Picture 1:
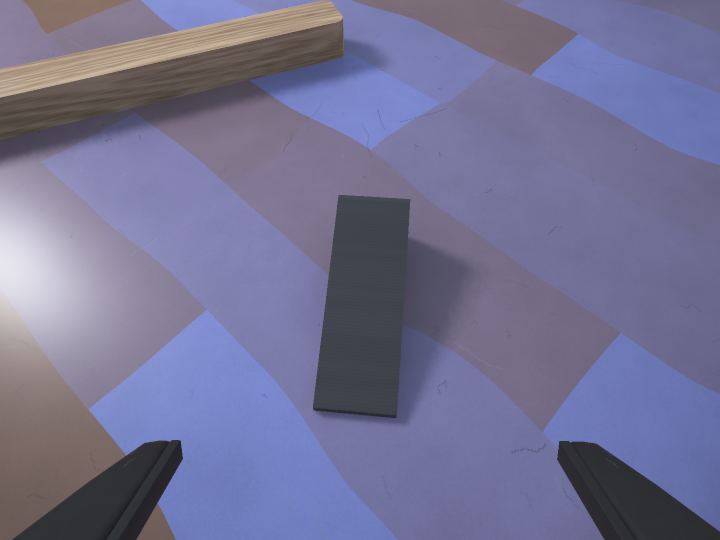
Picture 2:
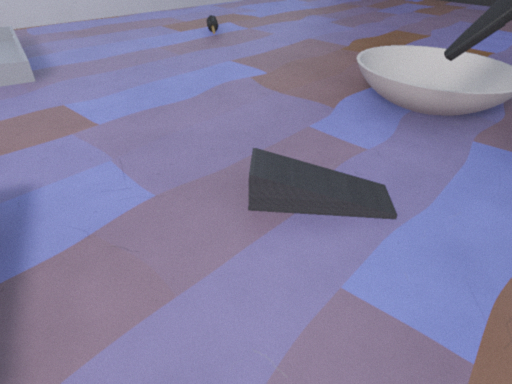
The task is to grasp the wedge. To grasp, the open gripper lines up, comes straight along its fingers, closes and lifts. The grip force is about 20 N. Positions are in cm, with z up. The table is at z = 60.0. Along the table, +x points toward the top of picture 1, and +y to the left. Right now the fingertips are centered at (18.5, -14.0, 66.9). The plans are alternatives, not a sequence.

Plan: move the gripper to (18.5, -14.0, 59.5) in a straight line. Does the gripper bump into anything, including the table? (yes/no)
yes

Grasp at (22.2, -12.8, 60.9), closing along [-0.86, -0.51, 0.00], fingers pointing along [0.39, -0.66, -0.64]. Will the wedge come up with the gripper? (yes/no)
no

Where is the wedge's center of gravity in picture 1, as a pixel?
(367, 279)

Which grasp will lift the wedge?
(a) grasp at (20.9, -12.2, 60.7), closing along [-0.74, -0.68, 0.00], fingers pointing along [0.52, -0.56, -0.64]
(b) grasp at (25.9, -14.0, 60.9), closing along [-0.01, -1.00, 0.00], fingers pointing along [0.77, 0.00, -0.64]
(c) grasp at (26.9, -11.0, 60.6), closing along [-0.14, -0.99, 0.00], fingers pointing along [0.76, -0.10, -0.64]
(b)

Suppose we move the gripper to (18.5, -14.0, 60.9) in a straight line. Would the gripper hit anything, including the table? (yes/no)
no

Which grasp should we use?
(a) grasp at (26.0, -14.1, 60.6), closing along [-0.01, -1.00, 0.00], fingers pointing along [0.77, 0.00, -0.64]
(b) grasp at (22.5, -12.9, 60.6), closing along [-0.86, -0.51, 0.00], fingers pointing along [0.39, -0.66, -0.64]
(a)

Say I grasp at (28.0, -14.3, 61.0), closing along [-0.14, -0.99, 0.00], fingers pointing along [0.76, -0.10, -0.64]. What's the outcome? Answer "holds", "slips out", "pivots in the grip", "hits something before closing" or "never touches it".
holds

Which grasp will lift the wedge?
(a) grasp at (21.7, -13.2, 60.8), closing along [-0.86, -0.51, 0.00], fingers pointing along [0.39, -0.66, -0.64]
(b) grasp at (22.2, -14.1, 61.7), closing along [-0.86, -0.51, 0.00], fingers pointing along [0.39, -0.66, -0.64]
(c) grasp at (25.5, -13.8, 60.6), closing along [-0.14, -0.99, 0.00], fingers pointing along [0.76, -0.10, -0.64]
(c)

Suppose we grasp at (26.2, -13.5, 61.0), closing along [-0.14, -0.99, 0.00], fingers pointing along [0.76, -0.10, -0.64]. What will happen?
It's held firmly, and lifts cleanly.

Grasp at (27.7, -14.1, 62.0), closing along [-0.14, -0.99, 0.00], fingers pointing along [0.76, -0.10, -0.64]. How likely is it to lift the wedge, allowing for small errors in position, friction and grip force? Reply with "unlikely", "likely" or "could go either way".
could go either way

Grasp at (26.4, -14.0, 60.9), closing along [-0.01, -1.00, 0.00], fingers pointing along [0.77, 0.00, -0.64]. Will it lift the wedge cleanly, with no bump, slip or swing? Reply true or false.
true
